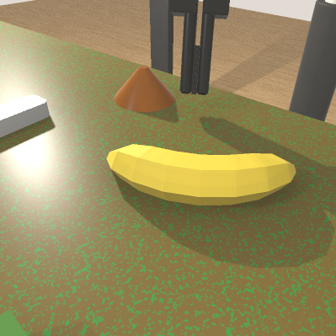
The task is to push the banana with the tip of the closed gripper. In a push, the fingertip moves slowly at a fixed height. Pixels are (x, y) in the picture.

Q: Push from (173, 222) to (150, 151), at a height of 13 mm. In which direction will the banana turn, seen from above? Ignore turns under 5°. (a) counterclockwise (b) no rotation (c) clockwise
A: c
